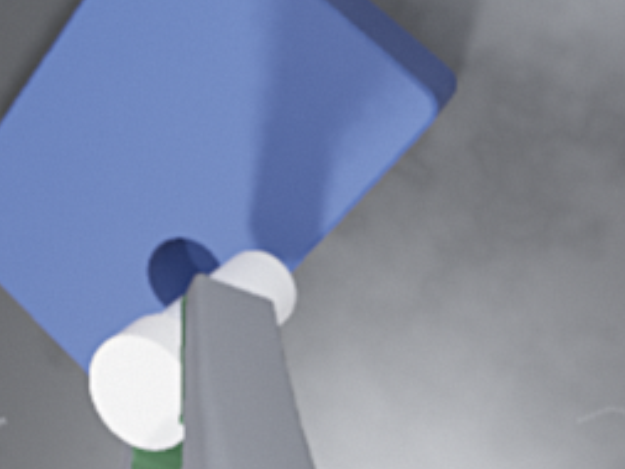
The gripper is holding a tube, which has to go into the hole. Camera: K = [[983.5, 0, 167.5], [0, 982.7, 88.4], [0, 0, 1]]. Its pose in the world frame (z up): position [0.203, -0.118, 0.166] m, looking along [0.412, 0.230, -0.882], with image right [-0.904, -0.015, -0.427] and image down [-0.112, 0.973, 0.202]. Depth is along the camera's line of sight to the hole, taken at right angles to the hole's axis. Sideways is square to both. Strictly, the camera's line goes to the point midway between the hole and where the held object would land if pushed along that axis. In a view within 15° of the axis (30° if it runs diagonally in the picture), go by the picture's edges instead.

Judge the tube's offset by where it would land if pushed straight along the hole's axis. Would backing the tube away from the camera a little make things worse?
No
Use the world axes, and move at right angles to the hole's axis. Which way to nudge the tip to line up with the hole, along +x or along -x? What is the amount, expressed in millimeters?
+x, 16 mm
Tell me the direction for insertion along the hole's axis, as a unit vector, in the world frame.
[0.00, 0.00, -1.00]
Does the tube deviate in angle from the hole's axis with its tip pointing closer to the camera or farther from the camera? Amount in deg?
Closer, 1°
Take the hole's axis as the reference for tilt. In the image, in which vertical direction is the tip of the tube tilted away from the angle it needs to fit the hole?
Down
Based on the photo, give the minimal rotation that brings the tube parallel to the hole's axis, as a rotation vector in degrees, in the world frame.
[-1, -3, 0]
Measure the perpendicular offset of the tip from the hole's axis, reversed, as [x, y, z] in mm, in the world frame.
[16.5, 4.7, 0.0]
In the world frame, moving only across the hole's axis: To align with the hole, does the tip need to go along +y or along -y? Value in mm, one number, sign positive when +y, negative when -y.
+5
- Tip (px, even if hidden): (260, 286)
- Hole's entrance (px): (185, 278)
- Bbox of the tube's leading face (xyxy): [228, 253, 293, 320]
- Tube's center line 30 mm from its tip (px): (173, 363)
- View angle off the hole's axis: 33°
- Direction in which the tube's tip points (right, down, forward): [0.47, -0.17, 0.86]
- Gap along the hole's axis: 7 mm
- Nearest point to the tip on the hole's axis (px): (168, 293)
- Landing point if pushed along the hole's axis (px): (275, 270)
